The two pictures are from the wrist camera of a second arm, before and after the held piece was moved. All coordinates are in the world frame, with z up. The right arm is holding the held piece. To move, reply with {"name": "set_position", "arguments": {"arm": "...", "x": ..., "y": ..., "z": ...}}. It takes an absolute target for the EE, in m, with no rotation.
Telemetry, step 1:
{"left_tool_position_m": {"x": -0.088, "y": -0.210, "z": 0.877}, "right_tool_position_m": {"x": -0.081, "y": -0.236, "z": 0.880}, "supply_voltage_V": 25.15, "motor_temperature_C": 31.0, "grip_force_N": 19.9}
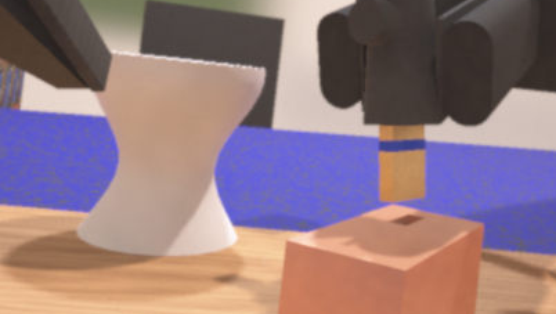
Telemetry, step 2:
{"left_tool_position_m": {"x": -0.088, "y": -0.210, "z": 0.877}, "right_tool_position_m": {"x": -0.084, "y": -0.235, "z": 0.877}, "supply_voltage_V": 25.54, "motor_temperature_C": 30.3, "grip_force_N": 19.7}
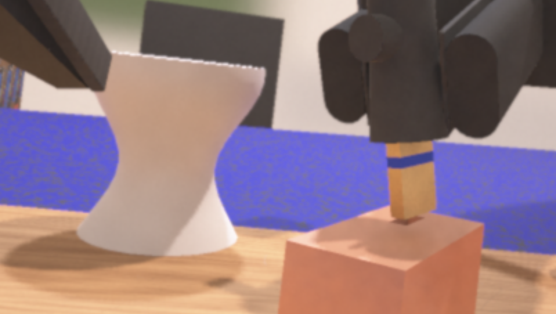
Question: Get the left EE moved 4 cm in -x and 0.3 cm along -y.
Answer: {"name": "set_position", "arguments": {"arm": "left", "x": -0.128, "y": -0.213, "z": 0.877}}
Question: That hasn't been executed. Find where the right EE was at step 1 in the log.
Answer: {"x": -0.081, "y": -0.236, "z": 0.880}
